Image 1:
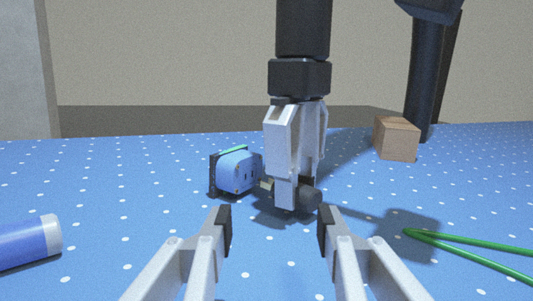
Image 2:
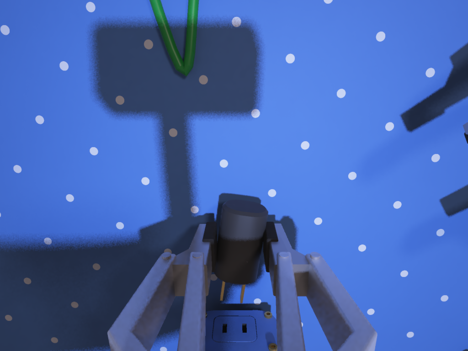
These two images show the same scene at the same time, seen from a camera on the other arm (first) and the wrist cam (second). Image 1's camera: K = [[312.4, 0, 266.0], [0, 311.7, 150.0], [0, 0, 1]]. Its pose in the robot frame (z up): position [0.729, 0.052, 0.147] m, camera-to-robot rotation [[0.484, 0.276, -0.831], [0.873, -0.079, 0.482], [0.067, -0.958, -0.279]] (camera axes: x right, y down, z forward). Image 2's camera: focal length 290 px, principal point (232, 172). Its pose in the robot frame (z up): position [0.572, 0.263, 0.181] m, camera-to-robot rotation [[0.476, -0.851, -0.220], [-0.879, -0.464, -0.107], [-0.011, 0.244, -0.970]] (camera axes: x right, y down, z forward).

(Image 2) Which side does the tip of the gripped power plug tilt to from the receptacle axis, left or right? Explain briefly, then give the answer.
Tip at (231, 298)
50 mm back along its center line: (242, 227)
If it were straight, that would be at (230, 226)
The difference has a component of 12.3 px right
At about 1.67 px/mm, that's 12.3 / 1.67 = 7.4 mm
Its back end leans asin(7.4 / 50) = 9° that way, so its tip points left
So: Left
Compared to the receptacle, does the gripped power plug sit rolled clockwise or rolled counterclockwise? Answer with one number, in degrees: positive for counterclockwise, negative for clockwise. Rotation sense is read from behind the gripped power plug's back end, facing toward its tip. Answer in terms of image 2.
-1
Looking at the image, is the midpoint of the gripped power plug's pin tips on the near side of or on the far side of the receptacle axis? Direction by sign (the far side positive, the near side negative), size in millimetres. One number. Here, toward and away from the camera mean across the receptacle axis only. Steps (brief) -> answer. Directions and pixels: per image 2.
Image 2: tip at (231, 298), receptacle at (234, 328)
Image 1: tip at (264, 182), receptacle at (248, 175)
Let g be the gap along the axis, d the offset away from image 2's camera, and s the offset to the right in image 2
s ≈ -1.8 mm
In image 2 it looks 16.5 mm out along the axis: 0.74 g + 0.67 d = 16.5
In image 1 it looks 2.4 mm across the axis (down is positive): 0.9 d + 0.44 s = 2.4
Solving: g = 19.1 mm, d = 3.5 mm
So: 3.5
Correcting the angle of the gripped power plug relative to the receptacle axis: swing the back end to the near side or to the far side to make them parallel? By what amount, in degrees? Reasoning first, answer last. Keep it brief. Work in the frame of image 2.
Tip at (231, 298)
50 mm back along its center line: (242, 227)
If it were straight, that would be at (230, 226)
The difference has a component of 0.3 px to the near side
At about 0.72 px/mm, that's 0.3 / 0.72 = 0.4 mm
Its back end leans asin(0.4 / 50) = 0° that way
So: 0 degrees
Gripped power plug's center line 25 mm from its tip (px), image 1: (283, 189)
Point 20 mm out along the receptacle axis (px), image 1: (264, 179)
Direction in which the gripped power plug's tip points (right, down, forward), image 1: [-0.76, -0.23, 0.61]
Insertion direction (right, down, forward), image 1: [-0.85, -0.20, 0.49]
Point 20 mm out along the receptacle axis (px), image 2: (234, 301)
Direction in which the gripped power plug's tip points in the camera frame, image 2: [-0.13, 0.96, 0.25]
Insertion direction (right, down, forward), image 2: [0.01, 0.97, 0.24]
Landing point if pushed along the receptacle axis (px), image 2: (231, 324)
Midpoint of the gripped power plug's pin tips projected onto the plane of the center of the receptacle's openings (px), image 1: (249, 177)
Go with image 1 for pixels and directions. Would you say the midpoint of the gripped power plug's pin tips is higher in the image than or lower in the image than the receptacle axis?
Lower
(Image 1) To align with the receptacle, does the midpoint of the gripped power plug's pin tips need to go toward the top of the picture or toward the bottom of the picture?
Up
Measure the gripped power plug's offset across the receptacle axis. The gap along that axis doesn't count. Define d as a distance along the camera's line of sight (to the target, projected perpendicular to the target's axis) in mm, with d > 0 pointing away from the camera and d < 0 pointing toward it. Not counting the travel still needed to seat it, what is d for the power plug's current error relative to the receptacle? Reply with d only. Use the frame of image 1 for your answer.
3.2
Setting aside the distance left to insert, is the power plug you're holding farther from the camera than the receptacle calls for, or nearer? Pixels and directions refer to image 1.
Farther
